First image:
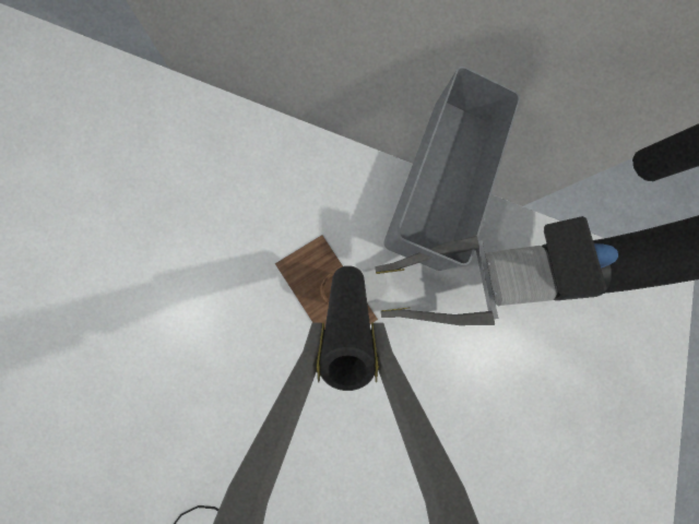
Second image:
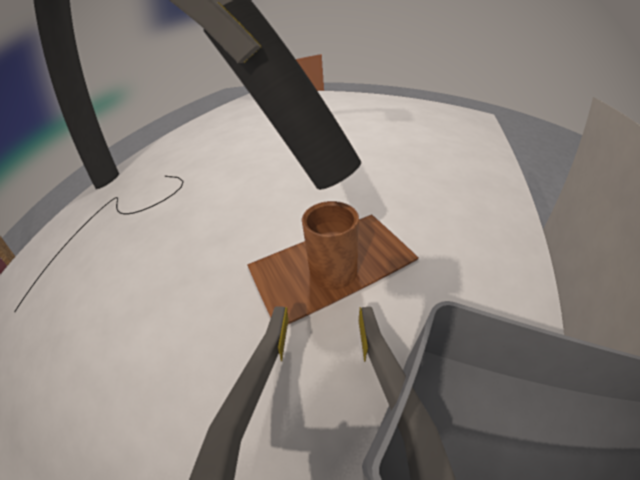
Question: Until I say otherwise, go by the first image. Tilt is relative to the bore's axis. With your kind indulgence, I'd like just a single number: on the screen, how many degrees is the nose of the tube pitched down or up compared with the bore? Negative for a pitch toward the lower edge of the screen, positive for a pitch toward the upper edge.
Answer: +29°

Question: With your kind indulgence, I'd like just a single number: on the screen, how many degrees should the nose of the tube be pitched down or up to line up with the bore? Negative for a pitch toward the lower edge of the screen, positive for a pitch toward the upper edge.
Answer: -29°

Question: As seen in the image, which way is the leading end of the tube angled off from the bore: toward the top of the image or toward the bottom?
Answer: top

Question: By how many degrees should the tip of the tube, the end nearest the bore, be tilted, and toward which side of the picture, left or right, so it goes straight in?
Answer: 7° to the left

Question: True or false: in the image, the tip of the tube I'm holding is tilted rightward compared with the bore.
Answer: True

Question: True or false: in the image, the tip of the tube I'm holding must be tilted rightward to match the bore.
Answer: False

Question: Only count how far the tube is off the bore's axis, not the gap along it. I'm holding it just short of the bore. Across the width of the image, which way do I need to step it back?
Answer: To the left.

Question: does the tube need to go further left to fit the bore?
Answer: yes

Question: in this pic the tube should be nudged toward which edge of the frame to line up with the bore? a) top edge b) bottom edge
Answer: b

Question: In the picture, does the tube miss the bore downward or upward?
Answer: It misses upward in the picture.
